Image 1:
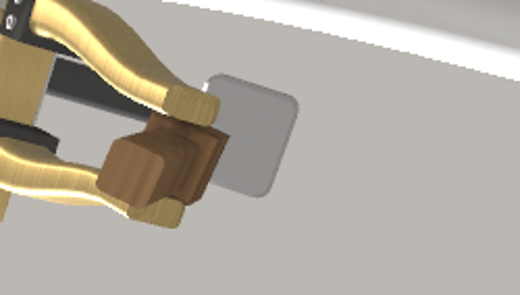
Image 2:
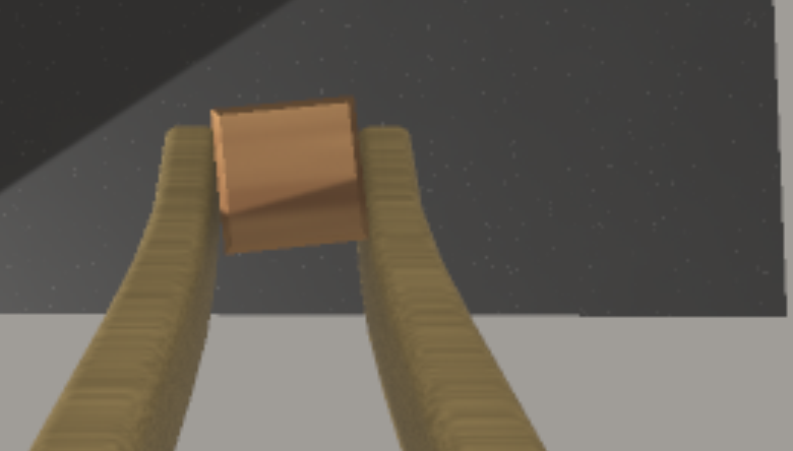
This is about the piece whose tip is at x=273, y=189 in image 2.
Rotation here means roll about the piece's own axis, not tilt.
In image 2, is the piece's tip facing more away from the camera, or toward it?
Away
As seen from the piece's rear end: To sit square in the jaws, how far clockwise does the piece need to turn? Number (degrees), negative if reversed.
6
